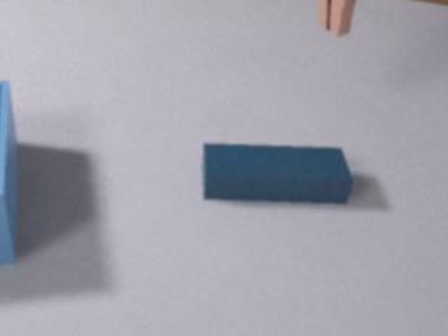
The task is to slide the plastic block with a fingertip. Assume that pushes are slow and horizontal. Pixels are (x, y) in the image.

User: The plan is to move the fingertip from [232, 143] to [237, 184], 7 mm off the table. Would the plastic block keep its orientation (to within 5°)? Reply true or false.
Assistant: false
